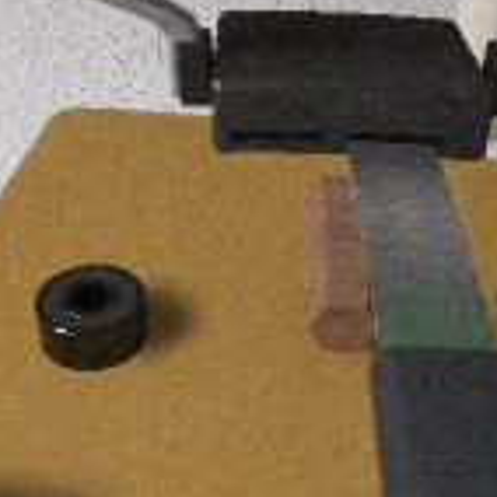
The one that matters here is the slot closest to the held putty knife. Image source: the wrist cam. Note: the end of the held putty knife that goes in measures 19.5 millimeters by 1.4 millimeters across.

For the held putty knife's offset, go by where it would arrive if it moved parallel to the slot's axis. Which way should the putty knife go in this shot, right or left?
It should go right.
